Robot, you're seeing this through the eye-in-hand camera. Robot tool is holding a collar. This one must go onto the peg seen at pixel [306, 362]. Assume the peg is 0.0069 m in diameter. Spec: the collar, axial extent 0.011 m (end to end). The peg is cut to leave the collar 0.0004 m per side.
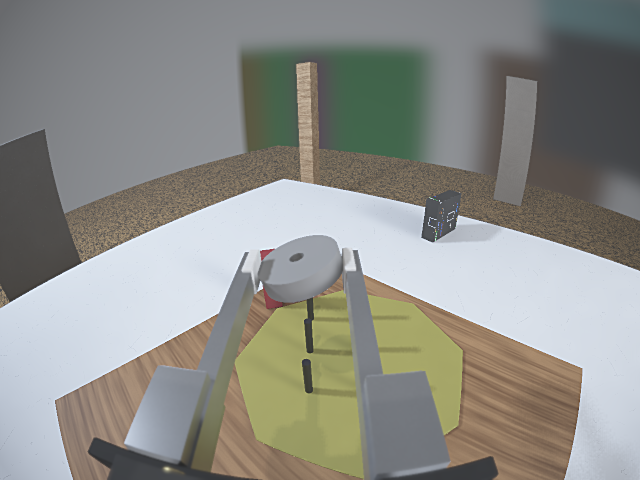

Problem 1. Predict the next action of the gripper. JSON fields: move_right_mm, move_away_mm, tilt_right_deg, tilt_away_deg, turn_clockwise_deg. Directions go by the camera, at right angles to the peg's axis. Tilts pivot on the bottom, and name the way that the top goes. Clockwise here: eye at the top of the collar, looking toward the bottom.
{"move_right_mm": -2.8, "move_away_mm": 19.4, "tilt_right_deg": 16, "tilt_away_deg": -2, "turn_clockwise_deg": 0}
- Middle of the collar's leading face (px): (304,274)
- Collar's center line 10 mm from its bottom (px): (297,258)
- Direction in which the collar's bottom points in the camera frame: [0.31, 0.85, 0.44]
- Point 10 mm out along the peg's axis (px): (305,353)
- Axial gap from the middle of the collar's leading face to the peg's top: 94 mm
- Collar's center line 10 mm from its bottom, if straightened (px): (302,257)
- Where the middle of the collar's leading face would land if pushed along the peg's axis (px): (311,382)
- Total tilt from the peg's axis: 16 degrees
